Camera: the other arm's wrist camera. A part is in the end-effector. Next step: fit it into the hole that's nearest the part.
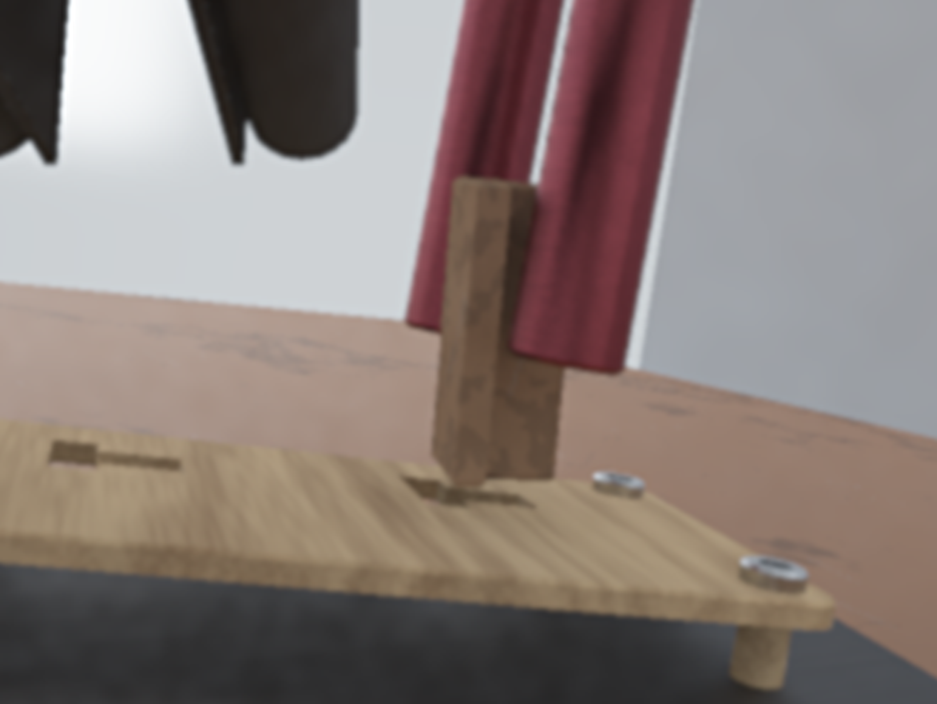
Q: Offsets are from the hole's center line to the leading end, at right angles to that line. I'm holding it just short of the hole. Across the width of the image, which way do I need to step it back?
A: To the left.
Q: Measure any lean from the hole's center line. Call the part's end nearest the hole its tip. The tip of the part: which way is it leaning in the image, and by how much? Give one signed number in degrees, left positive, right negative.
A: -4°
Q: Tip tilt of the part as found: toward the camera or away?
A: As found, the tip is tilted 4° away from the camera.
